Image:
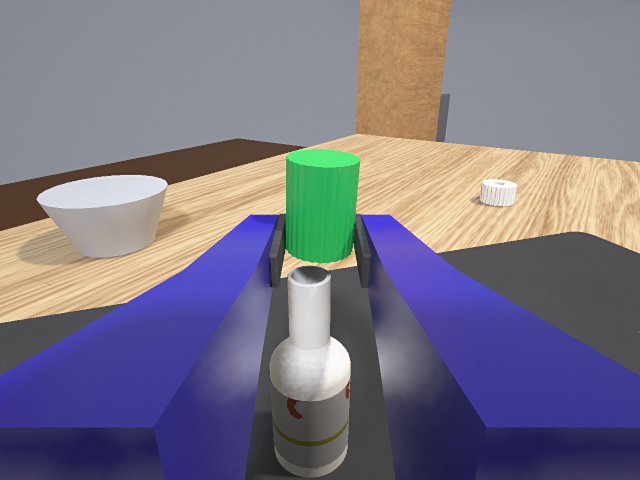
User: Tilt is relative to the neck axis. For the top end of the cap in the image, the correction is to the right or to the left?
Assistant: left
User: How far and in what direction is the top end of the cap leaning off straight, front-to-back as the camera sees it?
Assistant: 2° toward the camera
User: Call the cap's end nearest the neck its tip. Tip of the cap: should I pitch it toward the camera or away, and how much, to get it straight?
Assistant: Toward, 2°
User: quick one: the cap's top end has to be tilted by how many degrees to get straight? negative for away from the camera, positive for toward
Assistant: -2°
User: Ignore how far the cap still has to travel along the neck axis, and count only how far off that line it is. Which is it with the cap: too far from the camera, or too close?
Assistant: Too far from the camera, 2.2 mm.
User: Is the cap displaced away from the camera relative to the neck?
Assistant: Yes
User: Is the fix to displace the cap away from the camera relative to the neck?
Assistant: No
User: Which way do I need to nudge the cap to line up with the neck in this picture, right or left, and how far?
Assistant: Left, 2.6 mm
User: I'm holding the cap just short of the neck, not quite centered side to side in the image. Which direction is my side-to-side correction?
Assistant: Leftward.
